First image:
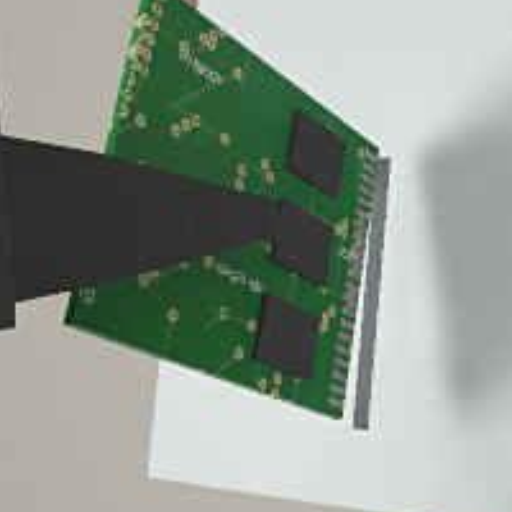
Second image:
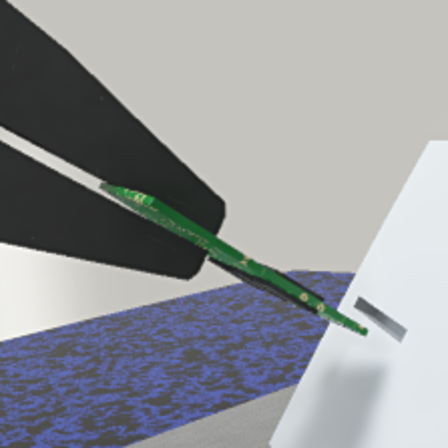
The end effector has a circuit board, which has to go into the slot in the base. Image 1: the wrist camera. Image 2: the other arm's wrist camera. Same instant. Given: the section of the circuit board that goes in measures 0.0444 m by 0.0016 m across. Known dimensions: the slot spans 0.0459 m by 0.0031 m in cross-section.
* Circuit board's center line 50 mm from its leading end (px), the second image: (126, 194)
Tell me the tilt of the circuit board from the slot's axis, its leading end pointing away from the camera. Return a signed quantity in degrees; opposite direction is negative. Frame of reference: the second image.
14
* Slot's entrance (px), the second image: (377, 317)
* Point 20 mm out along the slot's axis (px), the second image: (299, 275)
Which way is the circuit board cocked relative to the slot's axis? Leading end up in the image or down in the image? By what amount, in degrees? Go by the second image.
Down, 3°
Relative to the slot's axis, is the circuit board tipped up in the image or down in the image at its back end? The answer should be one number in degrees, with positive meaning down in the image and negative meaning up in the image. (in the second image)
-3
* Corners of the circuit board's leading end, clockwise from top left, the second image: (283, 293), (369, 329), (365, 336), (280, 299)
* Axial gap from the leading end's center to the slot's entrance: 12.2 mm
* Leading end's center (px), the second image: (320, 313)
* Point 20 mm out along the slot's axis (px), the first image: (300, 281)
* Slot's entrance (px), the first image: (371, 291)
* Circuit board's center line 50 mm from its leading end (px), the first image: (116, 143)
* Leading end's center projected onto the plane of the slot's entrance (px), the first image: (398, 284)
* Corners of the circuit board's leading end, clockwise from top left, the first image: (371, 151), (379, 150), (343, 417), (334, 417)
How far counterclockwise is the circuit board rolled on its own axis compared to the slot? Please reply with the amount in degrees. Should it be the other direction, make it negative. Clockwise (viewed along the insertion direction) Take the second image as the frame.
6
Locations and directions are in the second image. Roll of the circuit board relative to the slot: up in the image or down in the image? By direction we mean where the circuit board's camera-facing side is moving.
Up
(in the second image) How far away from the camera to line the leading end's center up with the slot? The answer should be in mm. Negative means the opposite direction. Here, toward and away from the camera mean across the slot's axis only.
1.2
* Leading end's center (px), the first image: (358, 278)
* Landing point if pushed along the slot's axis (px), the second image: (368, 338)
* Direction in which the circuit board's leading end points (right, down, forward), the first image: [0.44, 0.36, 0.83]
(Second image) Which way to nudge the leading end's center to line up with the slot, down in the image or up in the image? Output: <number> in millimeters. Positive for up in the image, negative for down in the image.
5.1
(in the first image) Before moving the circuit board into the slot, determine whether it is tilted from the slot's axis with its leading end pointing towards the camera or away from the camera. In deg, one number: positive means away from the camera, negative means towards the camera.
-5
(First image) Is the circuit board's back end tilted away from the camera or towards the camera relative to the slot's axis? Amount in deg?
Away, 5°
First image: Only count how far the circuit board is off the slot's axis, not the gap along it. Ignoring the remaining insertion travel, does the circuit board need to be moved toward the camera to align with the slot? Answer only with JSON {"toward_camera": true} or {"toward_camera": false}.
{"toward_camera": false}
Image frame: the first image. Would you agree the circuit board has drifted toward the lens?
Yes
